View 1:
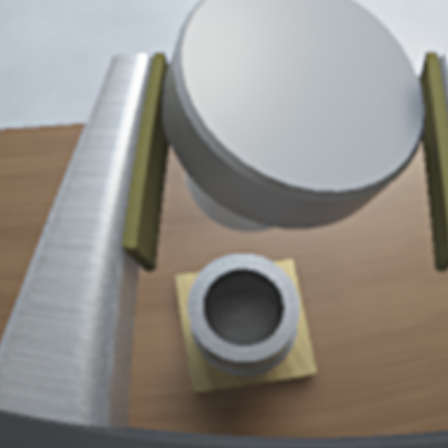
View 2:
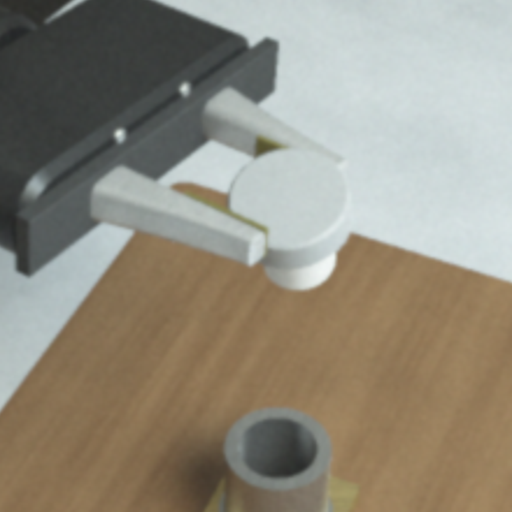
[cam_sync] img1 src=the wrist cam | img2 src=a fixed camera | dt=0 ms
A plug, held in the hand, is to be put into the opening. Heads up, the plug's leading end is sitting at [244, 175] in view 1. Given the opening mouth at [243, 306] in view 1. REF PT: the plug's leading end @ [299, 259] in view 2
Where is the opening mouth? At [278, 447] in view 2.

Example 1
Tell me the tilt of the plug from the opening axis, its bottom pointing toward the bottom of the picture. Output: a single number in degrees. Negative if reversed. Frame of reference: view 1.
1
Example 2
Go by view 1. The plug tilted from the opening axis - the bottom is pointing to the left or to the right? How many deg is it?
15° left
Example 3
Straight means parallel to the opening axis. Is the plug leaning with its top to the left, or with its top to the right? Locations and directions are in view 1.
Top to the right
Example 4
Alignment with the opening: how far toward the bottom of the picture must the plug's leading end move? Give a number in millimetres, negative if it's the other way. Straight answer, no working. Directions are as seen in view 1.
5.2
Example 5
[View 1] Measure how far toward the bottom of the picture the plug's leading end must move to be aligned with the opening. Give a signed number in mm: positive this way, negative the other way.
5.2
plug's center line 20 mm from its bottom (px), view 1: [278, 121]
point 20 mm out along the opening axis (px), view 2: [279, 408]
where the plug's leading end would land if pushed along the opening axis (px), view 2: [290, 455]
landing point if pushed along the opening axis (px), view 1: [245, 291]
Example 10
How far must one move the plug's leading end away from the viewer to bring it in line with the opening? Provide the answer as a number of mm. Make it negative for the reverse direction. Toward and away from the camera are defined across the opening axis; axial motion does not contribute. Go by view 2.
3.0
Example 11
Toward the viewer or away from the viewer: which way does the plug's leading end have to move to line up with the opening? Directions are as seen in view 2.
away
